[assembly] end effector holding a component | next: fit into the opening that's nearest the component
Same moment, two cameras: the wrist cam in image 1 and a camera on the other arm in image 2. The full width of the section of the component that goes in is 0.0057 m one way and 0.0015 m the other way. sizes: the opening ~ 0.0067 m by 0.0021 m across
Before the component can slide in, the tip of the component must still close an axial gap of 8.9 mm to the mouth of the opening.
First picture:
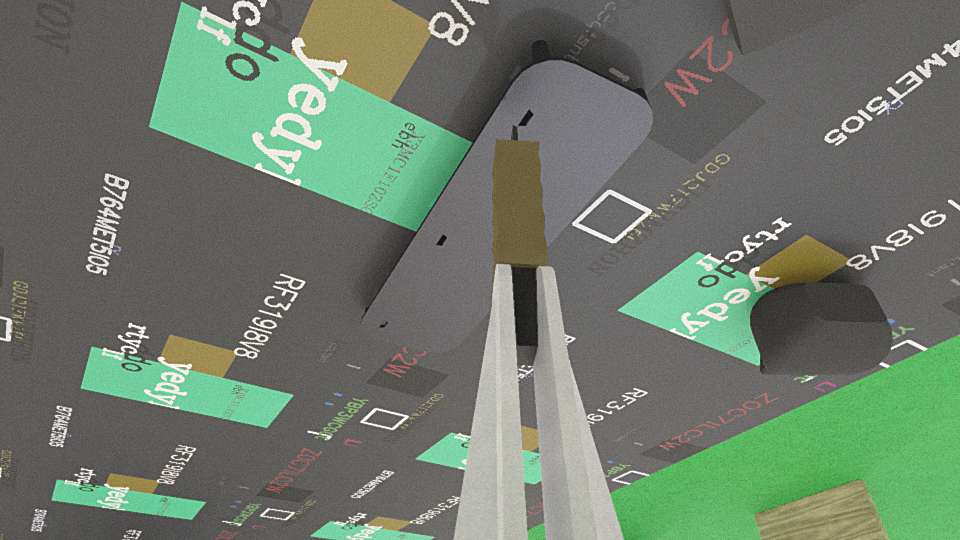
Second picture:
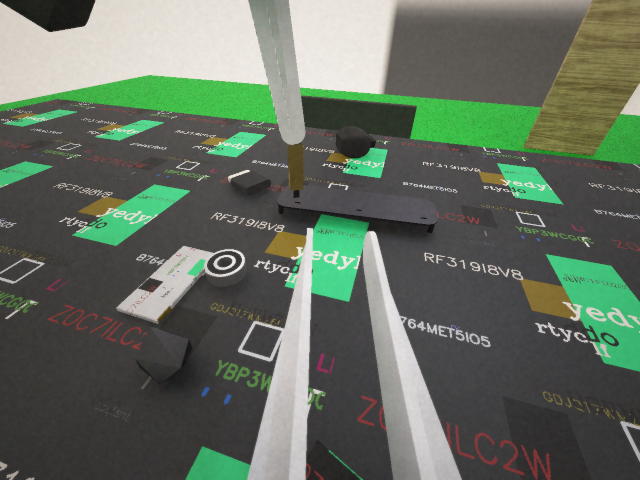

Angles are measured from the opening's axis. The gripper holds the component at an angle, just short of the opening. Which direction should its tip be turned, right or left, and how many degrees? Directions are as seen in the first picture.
Left, 2 degrees
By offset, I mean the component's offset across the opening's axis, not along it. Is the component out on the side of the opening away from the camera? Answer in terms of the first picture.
No
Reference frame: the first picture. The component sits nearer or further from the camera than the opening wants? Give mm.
Nearer, 2.6 mm.
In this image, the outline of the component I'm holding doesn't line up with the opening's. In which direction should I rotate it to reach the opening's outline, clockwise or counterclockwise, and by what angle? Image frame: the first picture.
Clockwise, 23°.
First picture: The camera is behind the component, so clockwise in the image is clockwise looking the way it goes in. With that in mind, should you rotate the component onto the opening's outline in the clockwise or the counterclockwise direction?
Rotate it in the clockwise direction.
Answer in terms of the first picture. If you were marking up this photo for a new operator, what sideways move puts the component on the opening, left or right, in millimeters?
Right, 4.0 mm
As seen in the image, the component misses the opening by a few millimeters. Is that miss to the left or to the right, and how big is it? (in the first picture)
To the left, 4.0 mm
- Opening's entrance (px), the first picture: [526, 119]
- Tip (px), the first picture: [514, 132]
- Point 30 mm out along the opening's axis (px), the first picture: [534, 187]
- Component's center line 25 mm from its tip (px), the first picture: [516, 192]
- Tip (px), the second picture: [296, 197]
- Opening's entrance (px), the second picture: [297, 202]
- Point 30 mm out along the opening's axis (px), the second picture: [296, 175]
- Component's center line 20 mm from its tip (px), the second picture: [295, 178]
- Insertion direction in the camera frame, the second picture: [-0.02, 0.79, 0.61]
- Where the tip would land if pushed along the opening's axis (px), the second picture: [296, 205]
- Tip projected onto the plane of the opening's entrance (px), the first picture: [512, 113]
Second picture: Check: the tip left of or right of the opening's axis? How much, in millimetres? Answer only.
1.1 mm left
